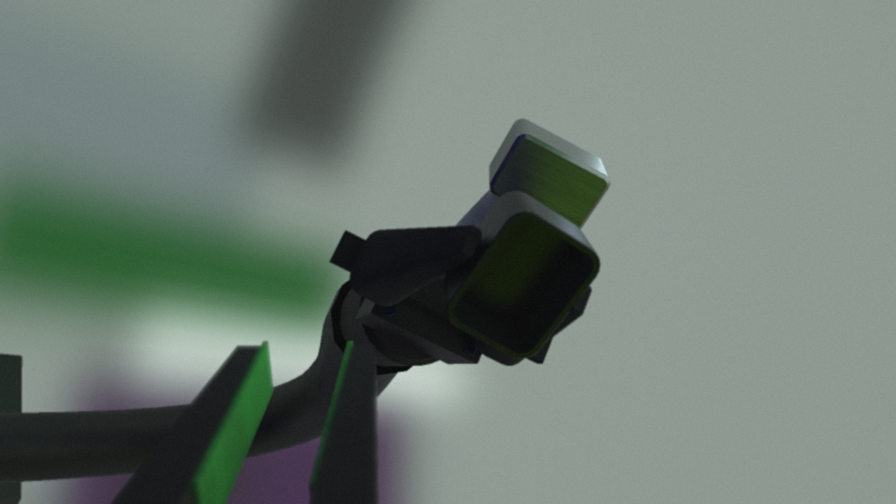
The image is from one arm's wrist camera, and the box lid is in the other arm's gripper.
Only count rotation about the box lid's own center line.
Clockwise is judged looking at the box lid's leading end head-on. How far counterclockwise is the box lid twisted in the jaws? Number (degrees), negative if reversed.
-5
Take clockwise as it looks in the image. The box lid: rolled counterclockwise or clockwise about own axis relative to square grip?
Clockwise
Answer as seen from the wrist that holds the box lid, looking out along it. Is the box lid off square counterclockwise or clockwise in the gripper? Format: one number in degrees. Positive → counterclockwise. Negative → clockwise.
5
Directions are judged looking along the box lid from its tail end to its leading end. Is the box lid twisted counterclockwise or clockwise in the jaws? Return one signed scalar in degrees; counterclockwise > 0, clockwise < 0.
5
